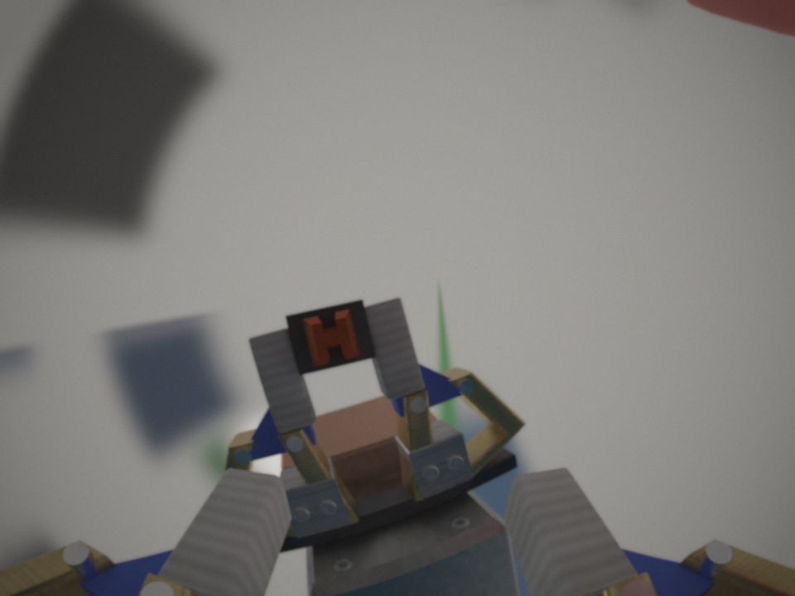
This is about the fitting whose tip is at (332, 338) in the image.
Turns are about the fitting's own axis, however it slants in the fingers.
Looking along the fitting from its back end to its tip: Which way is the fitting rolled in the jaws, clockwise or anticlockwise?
anticlockwise

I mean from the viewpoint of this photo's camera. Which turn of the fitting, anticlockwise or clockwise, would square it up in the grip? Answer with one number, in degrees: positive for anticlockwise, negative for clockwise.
+3

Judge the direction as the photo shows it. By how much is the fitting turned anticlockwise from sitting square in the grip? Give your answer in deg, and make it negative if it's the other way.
-3

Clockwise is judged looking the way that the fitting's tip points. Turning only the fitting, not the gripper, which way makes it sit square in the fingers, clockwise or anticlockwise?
clockwise
